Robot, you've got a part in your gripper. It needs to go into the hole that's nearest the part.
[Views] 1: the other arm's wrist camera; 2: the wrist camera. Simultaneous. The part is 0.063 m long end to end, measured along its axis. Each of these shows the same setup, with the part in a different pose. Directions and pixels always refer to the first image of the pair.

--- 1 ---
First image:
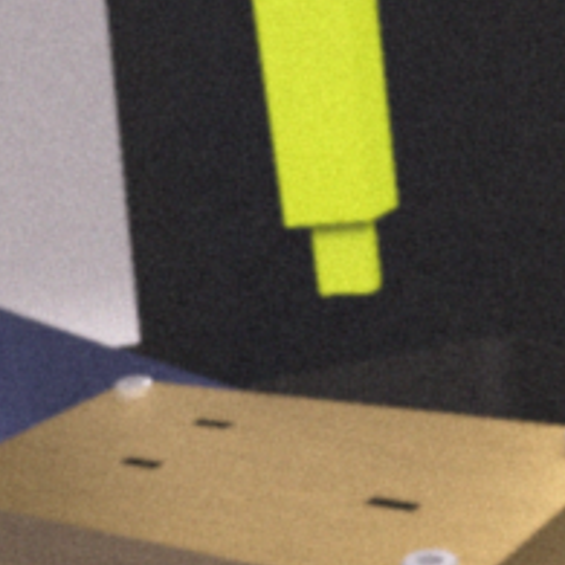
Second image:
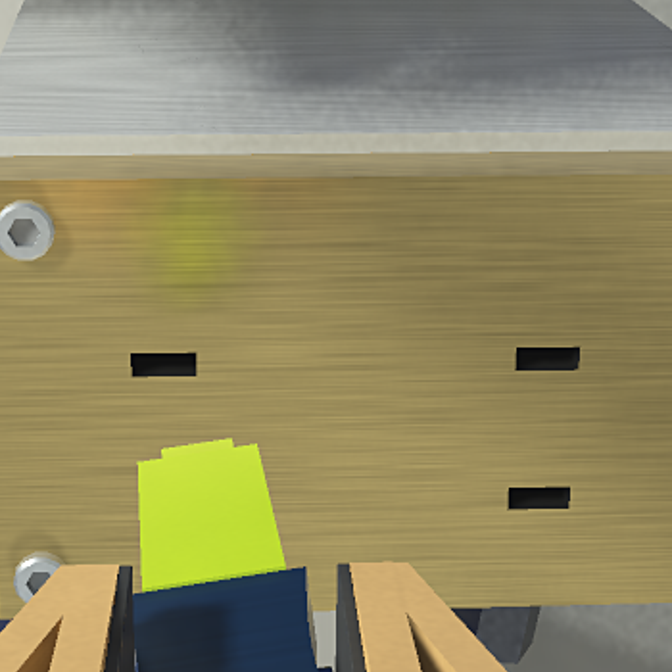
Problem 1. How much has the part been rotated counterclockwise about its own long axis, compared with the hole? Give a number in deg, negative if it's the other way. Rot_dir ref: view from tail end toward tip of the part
8
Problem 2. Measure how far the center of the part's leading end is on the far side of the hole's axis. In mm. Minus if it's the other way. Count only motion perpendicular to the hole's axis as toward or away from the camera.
1.9

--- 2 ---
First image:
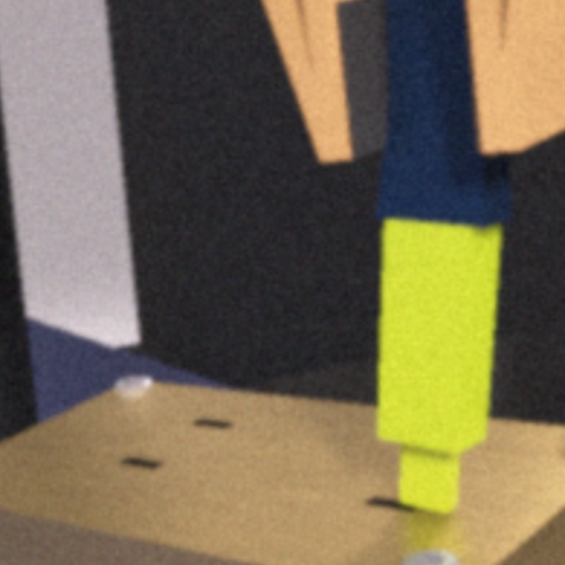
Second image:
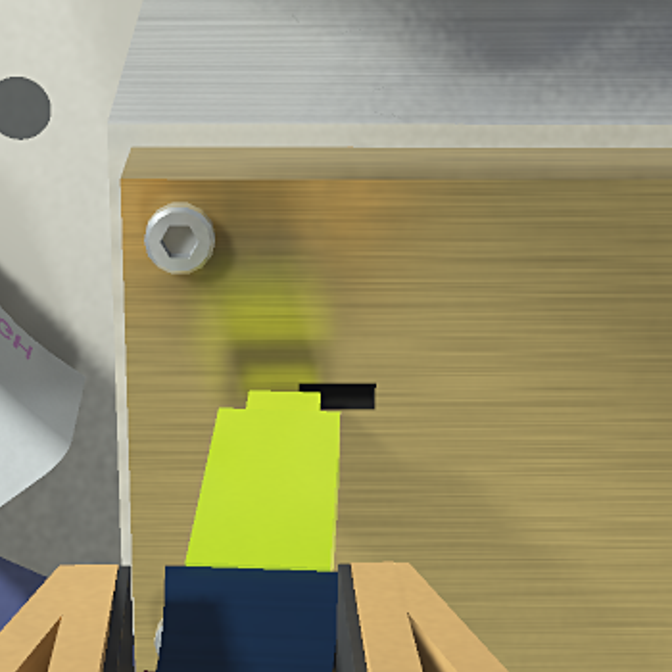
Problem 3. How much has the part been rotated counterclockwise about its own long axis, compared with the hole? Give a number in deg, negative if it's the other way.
0
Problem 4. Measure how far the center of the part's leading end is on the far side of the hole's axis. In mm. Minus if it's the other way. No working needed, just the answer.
-2.5
